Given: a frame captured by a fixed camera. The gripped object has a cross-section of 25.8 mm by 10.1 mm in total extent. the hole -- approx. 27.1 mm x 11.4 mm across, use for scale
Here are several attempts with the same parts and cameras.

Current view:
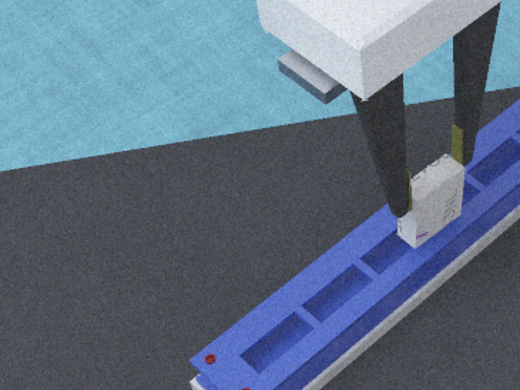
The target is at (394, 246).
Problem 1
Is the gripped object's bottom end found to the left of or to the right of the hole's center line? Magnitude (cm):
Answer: 1.4 cm right

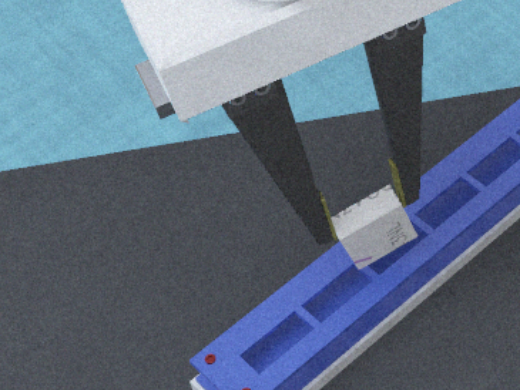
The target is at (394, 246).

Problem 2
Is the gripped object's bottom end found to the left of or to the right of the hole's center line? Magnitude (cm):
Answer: 0.4 cm left

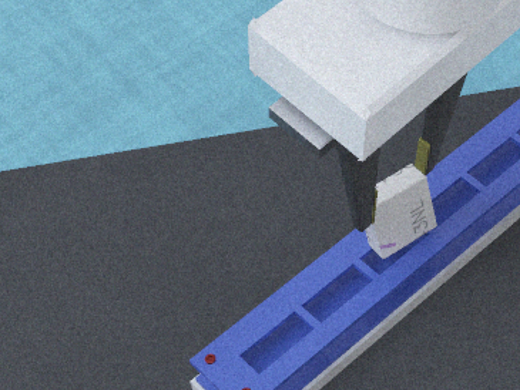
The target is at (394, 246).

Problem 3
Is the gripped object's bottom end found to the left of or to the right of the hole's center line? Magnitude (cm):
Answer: 0.4 cm right

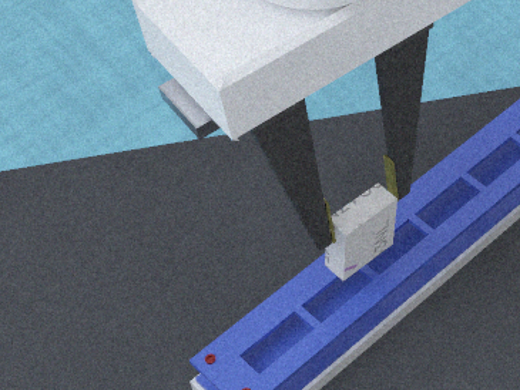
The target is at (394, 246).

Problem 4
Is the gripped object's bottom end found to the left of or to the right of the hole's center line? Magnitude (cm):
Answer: 1.4 cm left

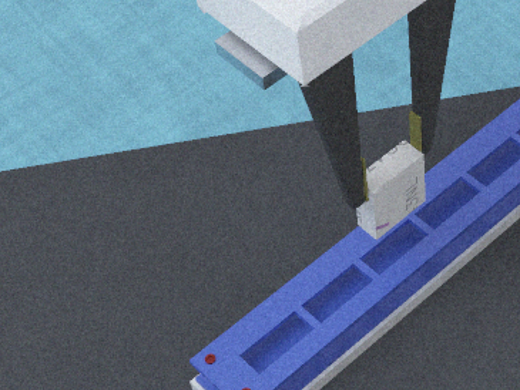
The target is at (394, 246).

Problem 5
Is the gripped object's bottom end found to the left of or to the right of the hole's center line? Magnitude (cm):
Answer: 0.0 cm
